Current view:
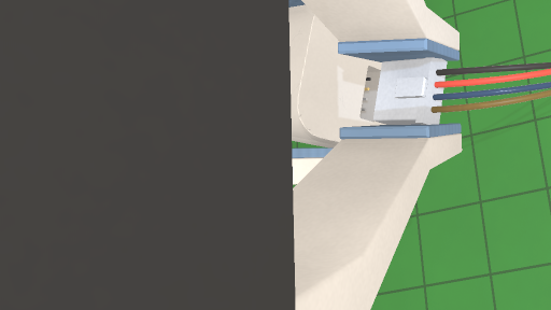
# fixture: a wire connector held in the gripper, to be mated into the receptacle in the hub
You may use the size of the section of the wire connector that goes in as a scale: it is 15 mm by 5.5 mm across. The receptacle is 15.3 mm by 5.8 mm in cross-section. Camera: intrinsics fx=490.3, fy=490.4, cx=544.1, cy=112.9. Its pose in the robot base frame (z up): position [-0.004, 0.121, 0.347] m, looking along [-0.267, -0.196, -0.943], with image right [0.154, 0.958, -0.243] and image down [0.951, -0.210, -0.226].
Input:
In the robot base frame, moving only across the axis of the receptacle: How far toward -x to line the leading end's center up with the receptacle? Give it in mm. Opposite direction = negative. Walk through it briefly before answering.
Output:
Move toward the bottom of the picture ≈ 0.0 mm, along [0.94, -0.17, -0.29]
Move away from the viewer ≈ 11.6 mm, along [-0.24, 0.25, -0.94]
x: 0.0 × 0.94 + 11.6 × -0.24 = -2.8 mm
So: 2.8
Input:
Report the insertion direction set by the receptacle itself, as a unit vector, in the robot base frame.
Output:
[-0.24, -0.95, -0.19]
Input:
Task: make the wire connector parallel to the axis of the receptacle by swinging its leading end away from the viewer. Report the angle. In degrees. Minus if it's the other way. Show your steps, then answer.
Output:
If it were straight, the wire connector would be seen about 46° from end-on
It's seen about 46° from end-on
Its back end leans 46 - 46 = 0°
So: 0
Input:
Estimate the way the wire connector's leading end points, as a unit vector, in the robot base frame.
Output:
[-0.24, -0.95, -0.19]
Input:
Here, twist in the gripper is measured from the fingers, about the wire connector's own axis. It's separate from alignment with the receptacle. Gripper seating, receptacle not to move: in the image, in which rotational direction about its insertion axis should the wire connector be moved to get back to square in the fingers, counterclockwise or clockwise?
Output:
Counterclockwise
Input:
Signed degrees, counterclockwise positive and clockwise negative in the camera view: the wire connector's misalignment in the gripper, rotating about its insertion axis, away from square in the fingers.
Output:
-14°
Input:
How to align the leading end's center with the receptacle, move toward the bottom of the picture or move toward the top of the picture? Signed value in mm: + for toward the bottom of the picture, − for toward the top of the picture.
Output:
0.0
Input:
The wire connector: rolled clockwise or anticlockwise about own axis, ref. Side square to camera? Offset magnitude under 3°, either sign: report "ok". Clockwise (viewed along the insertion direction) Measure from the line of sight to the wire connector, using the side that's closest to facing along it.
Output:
Clockwise
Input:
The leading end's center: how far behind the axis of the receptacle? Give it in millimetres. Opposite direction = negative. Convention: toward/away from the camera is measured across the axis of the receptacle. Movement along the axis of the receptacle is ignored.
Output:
-11.6
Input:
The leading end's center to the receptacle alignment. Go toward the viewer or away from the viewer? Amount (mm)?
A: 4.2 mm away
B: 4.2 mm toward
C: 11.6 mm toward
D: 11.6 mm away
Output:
D
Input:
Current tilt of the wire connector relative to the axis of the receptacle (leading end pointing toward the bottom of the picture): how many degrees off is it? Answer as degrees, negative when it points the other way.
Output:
0
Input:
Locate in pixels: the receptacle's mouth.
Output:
[371, 93]
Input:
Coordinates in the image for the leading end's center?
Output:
[384, 93]
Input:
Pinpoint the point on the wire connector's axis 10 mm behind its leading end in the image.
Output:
[416, 91]
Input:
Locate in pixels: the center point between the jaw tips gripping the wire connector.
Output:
[422, 93]
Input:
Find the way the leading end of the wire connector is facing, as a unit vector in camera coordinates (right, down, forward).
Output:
[-0.90, 0.02, 0.43]
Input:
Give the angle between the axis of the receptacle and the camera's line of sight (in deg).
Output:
45
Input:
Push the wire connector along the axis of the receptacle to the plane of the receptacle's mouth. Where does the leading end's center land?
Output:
[338, 95]
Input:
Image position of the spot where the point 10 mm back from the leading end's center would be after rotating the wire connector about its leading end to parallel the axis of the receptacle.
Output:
[416, 91]
